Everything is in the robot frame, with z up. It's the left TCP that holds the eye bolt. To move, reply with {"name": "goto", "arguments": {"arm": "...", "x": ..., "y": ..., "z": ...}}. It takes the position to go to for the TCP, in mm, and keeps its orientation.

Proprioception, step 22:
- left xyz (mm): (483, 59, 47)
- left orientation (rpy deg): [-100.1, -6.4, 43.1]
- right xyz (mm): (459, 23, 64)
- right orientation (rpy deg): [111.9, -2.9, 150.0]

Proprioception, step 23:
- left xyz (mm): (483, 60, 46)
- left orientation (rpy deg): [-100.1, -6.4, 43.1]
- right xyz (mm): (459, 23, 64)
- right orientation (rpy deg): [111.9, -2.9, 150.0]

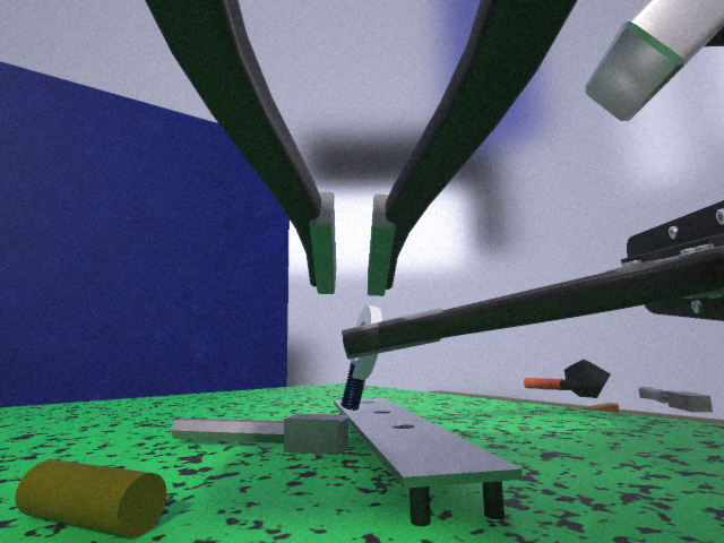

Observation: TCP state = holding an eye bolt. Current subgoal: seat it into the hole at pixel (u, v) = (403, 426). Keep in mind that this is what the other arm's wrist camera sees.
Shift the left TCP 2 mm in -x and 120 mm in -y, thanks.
{"name": "goto", "arguments": {"arm": "left", "x": 481, "y": -60, "z": 46}}
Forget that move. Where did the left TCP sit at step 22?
(483, 59, 47)
